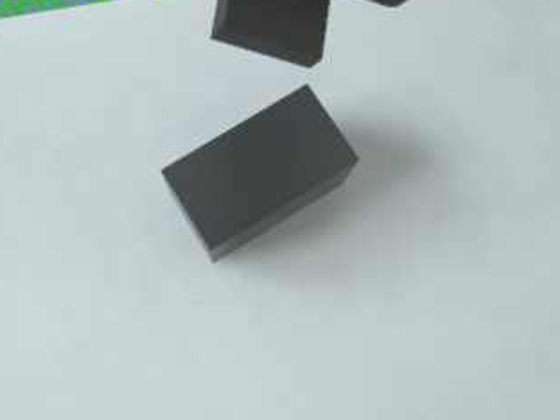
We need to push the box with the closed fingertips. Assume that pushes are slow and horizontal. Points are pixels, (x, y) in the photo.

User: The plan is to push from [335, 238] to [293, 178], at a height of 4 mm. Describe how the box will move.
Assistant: It slides, and turns counterclockwise by about 30° (seen from above).
